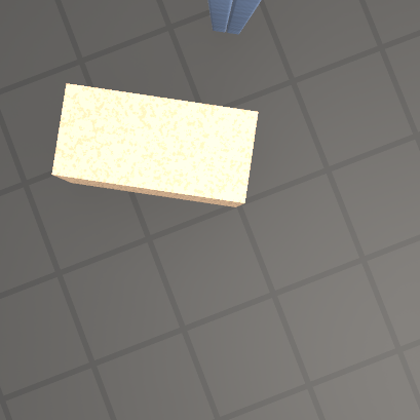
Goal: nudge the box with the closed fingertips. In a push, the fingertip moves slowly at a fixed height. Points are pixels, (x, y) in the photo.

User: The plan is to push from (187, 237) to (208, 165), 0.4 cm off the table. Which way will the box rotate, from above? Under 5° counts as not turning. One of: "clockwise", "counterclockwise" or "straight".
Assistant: counterclockwise
